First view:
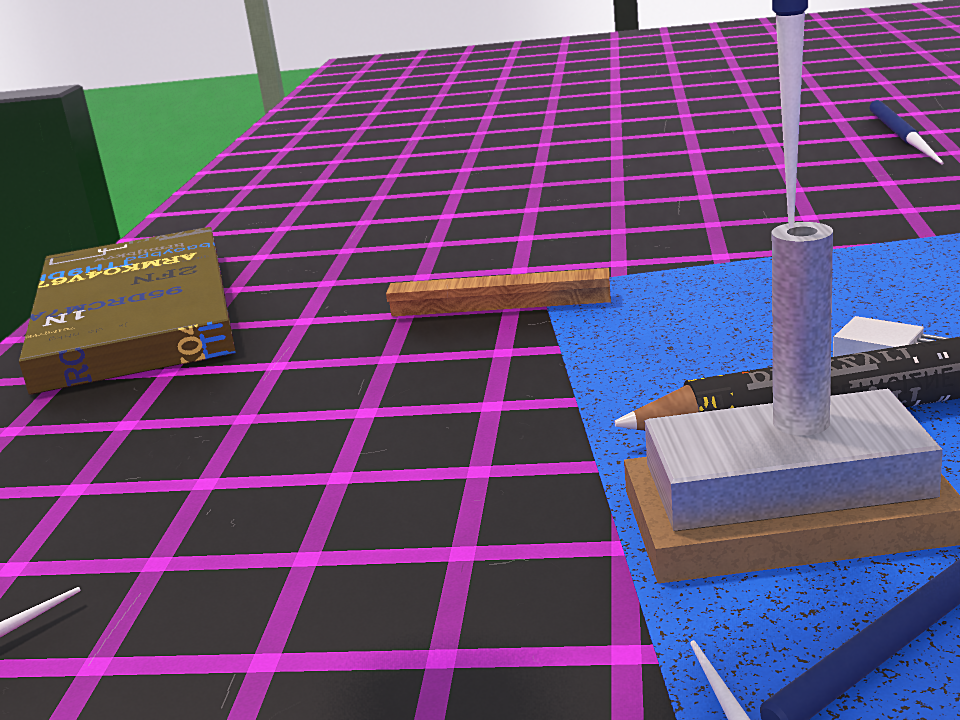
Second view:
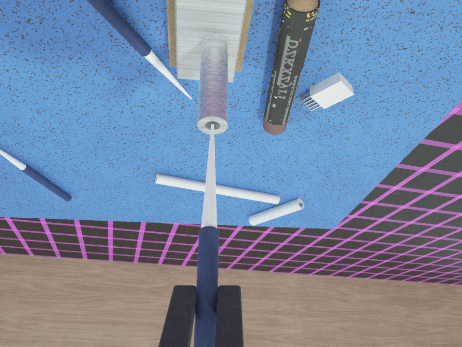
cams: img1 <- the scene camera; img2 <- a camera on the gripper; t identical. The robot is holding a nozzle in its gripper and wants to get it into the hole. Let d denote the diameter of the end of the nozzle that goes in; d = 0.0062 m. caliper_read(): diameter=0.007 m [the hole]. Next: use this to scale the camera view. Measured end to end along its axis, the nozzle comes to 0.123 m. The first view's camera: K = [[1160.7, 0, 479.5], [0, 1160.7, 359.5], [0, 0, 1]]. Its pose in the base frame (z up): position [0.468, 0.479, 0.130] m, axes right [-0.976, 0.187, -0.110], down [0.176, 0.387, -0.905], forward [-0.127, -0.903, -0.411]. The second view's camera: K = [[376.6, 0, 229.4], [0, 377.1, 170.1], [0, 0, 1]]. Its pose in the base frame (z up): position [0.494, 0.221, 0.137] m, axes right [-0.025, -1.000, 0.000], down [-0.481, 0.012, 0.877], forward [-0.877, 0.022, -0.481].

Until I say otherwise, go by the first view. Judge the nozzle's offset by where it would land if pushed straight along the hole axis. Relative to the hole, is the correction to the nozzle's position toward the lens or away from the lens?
Away from the lens
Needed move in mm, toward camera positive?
-1 mm
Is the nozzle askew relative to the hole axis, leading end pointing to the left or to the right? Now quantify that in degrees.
0°
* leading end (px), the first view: (791, 227)
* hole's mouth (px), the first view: (802, 231)
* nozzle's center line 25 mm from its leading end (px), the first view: (790, 123)
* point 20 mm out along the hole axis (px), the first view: (802, 148)
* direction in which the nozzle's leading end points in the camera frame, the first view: [0.12, 0.90, 0.42]
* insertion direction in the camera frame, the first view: [0.11, 0.90, 0.41]
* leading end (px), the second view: (212, 124)
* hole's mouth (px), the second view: (212, 125)
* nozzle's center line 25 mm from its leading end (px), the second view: (210, 173)
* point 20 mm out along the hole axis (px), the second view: (211, 163)
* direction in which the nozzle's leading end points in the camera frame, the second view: [0.00, -0.87, 0.49]
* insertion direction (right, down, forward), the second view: [0.00, -0.88, 0.48]
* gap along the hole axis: 1 mm
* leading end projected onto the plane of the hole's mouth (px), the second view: (212, 122)
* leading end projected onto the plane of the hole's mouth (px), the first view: (791, 233)
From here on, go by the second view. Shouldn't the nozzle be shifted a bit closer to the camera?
No
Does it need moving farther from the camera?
Yes.
